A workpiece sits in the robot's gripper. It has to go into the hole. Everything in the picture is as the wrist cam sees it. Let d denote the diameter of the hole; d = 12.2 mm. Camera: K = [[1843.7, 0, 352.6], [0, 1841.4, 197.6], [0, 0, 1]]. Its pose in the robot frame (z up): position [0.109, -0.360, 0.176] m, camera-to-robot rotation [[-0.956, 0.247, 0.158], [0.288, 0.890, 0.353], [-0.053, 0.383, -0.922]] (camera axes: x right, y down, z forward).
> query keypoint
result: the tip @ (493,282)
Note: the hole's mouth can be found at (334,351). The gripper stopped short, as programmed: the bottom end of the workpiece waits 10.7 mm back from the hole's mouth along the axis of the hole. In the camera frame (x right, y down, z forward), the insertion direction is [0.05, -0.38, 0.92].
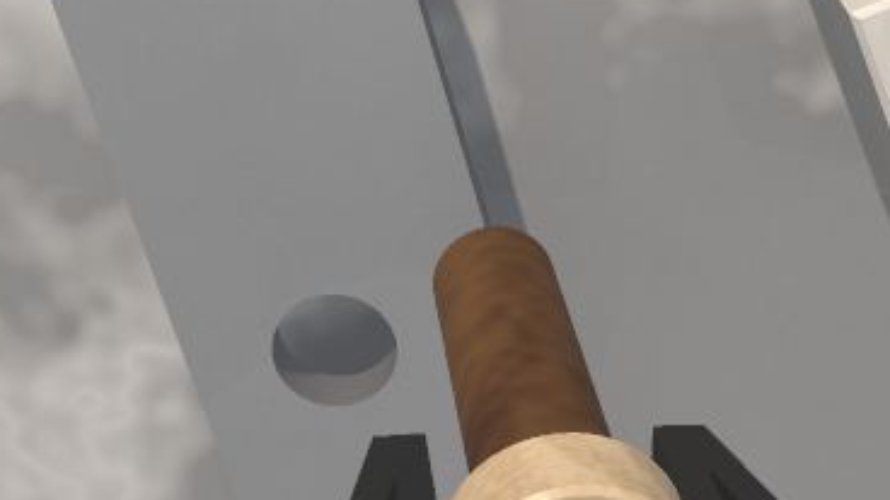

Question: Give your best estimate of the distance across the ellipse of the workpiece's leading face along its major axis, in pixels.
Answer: 122 px
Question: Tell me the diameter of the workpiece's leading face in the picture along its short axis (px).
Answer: 109 px
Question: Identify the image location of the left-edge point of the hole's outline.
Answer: (271,347)
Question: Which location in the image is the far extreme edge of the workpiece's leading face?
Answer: (489,336)
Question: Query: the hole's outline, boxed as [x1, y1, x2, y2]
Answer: [272, 294, 396, 405]
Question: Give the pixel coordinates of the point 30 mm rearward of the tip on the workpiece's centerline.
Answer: (540,457)
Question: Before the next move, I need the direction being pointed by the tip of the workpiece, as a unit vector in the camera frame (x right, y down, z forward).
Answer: [-0.04, -0.39, 0.92]
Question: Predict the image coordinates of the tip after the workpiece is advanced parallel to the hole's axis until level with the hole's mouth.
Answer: (491,233)
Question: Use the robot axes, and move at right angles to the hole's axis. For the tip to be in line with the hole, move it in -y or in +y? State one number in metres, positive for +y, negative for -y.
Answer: 0.0080
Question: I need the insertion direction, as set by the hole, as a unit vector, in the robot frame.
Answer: [0.00, 0.00, -1.00]
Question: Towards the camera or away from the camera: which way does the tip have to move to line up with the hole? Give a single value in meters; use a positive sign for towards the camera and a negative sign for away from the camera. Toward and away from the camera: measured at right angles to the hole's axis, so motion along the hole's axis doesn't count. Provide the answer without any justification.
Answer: -0.0133
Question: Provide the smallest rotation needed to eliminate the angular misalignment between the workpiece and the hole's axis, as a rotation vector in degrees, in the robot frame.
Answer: [2, 5, 0]
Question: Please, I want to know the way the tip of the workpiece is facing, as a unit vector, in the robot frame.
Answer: [0.09, -0.03, -1.00]
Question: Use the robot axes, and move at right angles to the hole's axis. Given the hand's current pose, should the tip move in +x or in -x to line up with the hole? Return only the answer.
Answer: +x
